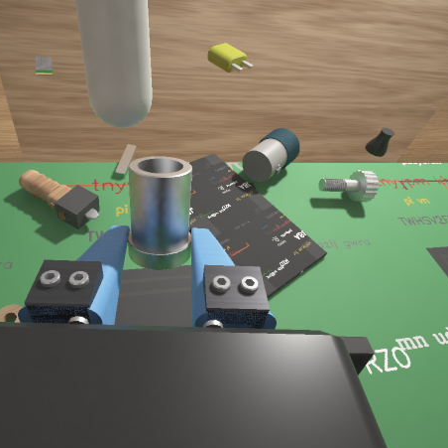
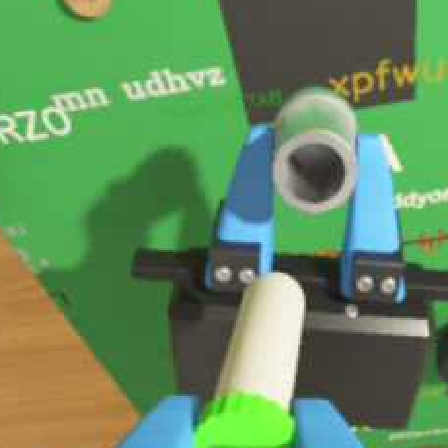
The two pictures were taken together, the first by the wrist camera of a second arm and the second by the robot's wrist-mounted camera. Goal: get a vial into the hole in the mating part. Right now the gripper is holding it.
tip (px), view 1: x=123, y=126
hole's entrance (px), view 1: x=160, y=165
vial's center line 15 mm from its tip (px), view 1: x=117, y=64
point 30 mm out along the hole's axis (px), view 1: x=160, y=75
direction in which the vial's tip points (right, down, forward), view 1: [0.00, 0.87, 0.49]
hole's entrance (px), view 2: x=314, y=173
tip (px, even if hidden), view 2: x=276, y=288
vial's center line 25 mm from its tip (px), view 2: x=266, y=337
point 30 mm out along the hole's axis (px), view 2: x=313, y=218
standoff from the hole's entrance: 19.0 mm
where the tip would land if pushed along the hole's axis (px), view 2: x=280, y=257
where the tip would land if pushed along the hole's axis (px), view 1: x=126, y=192

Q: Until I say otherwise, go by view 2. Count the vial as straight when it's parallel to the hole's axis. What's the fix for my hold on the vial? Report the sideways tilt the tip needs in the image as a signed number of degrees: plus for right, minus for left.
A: -3°

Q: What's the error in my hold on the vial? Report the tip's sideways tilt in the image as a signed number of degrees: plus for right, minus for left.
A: 3°

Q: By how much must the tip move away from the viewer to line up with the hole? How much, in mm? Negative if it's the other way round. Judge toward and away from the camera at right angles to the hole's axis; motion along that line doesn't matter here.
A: -26.0

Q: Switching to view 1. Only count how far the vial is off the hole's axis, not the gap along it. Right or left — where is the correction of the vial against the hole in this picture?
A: Right

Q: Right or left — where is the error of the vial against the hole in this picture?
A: Left
